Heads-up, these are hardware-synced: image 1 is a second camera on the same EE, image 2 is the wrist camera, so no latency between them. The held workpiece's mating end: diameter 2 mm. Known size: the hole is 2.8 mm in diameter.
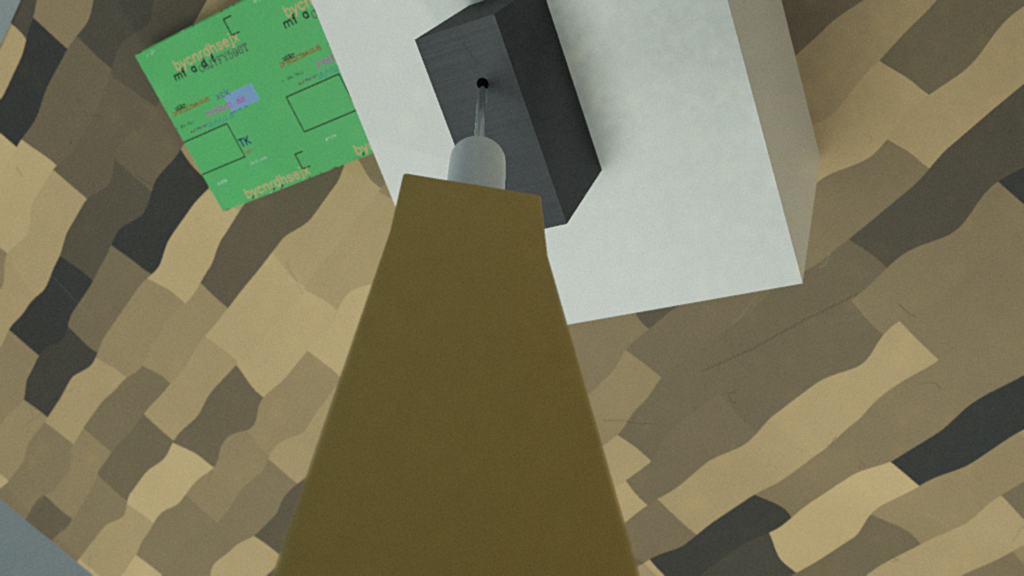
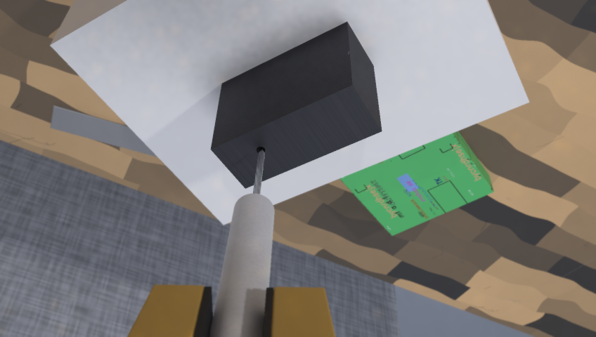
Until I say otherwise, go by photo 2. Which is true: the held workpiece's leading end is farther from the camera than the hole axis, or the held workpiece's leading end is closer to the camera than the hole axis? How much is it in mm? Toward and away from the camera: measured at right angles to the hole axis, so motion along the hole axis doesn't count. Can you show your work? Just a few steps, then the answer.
Photo 2: tip at (262, 150), hole at (260, 150)
Photo 1: tip at (482, 86), hole at (482, 83)
Let g be the gap along the axis, d the offset away from photo 2's camera, and s the offset to the right in photo 2
s ≈ 0.5 mm
In photo 2 it looks 0.0 mm out along the axis: 0.66 g + 0.75 d = 0.0
In photo 1 it looks 0.4 mm across the axis (down is positive): -0.85 d + 0.53 s = 0.4
Solving: g = 0.2 mm, d = -0.2 mm
So: Closer, 0.2 mm

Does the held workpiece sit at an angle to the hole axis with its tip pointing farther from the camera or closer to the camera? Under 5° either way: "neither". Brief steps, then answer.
If it were straight, the held workpiece would be seen about 41° from end-on
It's seen about 23° from end-on
Its rear end leans 41 - 23 = 18° closer to the camera, so its tip points farther from the camera
So: Farther

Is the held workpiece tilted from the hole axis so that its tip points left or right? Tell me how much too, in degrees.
Right, 1°
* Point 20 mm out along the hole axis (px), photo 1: (450, 111)
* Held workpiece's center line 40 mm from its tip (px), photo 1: (477, 161)
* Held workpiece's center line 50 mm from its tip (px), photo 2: (251, 231)
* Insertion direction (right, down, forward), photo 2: [0.01, -0.68, 0.74]
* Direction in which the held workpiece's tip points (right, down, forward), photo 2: [0.00, -0.42, 0.91]
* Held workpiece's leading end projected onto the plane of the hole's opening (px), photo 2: (262, 149)
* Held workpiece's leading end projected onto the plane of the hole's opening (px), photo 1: (483, 86)

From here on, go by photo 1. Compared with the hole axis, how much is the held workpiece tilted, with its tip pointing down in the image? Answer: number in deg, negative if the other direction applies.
-4

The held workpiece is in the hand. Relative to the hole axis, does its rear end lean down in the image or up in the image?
Down
